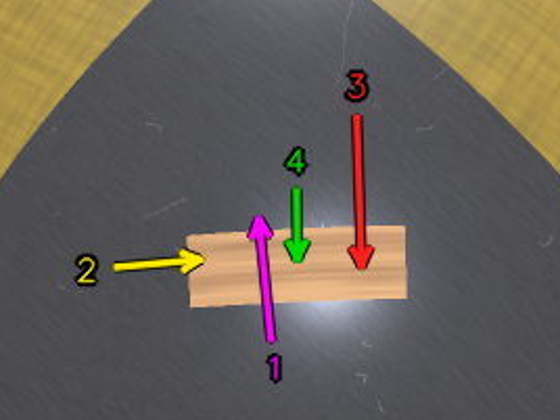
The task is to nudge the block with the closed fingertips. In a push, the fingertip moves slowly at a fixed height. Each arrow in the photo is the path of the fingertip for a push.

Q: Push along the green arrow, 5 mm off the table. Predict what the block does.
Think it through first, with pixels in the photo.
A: The push goes from (296, 190) to (297, 258).
In the photo, it goes mostly down.
The center of mass is at (297, 265).
The push's line passes through the center of mass.
Pushing down, through the center of mass, slides it with almost no turn.
Answer: It slides along with almost no turn.
